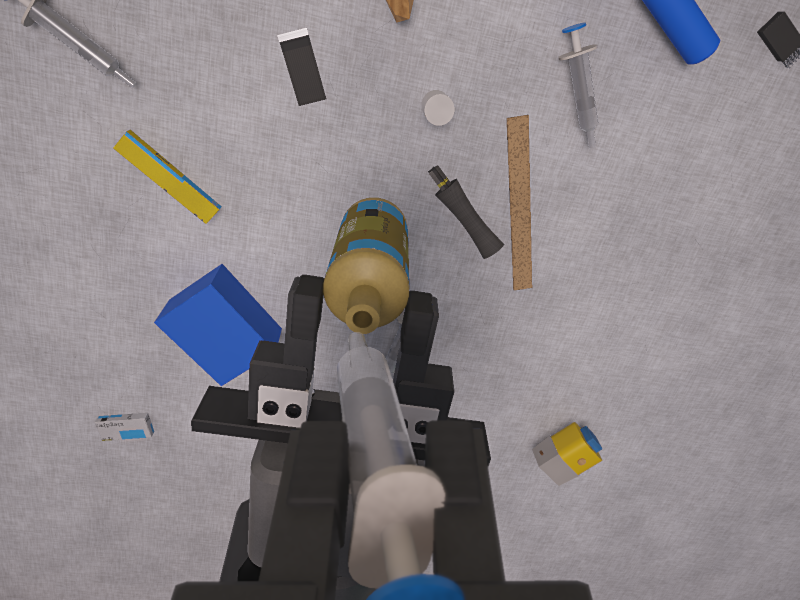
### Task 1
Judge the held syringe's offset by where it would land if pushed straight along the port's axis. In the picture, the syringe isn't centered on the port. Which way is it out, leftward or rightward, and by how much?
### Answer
Leftward, 1 mm

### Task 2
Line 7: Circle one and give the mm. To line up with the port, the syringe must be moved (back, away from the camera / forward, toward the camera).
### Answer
Back, away from the camera, 4 mm

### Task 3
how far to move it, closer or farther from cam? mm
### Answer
farther, 4 mm

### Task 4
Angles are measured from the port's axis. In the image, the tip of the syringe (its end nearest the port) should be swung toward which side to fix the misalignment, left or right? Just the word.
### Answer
right

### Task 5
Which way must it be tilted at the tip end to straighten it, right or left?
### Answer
right

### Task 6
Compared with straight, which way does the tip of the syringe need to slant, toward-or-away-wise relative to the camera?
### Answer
Toward the camera

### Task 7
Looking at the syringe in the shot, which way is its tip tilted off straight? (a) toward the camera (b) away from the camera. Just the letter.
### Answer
b

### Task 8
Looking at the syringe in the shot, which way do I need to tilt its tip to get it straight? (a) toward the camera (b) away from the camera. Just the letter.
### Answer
a
